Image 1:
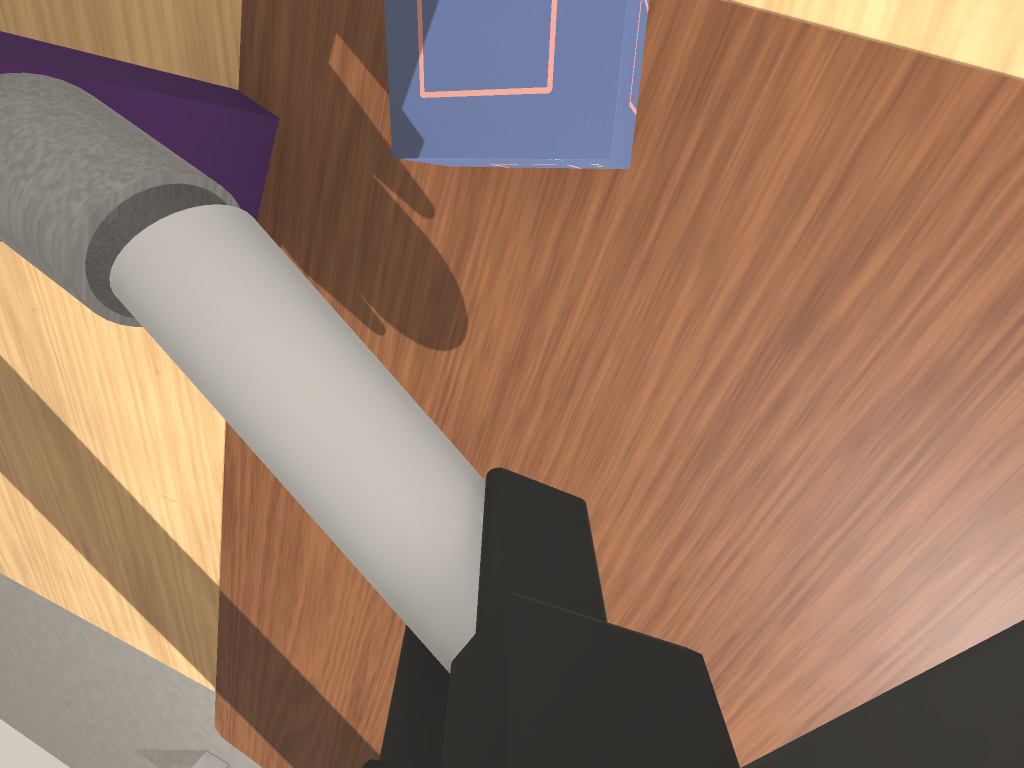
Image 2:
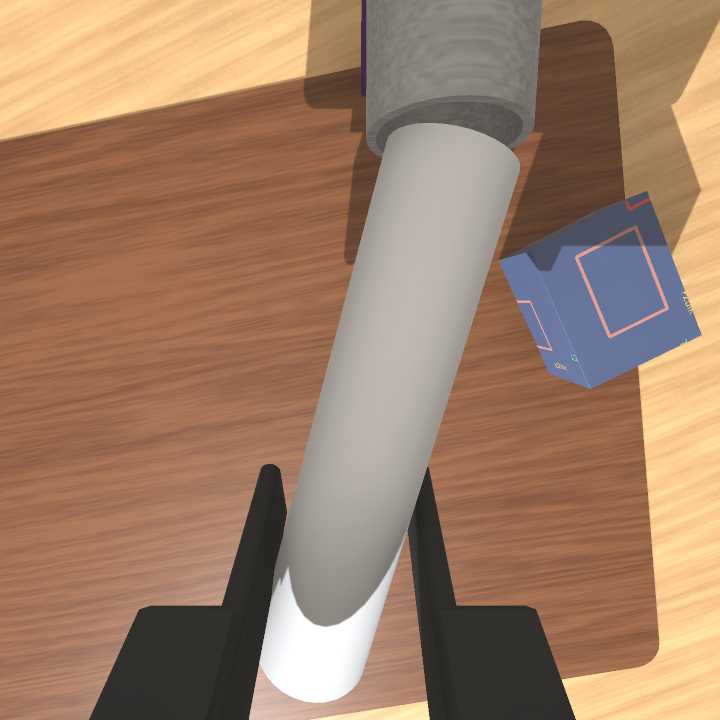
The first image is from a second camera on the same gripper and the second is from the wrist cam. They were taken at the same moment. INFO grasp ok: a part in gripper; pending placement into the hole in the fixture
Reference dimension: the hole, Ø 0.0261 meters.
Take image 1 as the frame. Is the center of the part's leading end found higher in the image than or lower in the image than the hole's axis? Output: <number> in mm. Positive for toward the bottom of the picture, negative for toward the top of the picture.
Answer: -1.5

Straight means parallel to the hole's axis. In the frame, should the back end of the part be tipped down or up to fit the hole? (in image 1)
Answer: up

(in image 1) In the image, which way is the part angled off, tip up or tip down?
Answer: Tip up

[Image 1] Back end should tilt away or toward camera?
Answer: toward

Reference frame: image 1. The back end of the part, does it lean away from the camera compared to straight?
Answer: Yes

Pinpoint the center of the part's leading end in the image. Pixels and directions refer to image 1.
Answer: (192, 259)

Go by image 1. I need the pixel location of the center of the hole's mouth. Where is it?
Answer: (171, 255)

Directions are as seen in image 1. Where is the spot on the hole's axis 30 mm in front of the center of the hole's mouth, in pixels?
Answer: (304, 353)

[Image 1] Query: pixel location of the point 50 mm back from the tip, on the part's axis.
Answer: (383, 476)

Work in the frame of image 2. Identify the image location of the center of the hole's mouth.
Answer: (446, 138)

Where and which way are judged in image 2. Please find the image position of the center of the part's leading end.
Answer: (450, 160)

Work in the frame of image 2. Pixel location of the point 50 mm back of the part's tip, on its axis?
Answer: (379, 409)

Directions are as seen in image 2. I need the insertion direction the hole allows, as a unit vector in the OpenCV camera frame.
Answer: [0.00, -0.99, -0.15]

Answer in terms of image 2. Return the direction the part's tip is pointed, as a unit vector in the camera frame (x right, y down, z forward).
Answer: [0.26, -0.96, -0.14]

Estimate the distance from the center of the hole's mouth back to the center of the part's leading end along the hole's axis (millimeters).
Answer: 3.4 mm

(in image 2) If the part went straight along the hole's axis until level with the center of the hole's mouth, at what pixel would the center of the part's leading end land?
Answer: (451, 140)

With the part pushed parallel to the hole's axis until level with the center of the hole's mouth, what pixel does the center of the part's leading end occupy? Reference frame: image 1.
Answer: (177, 248)
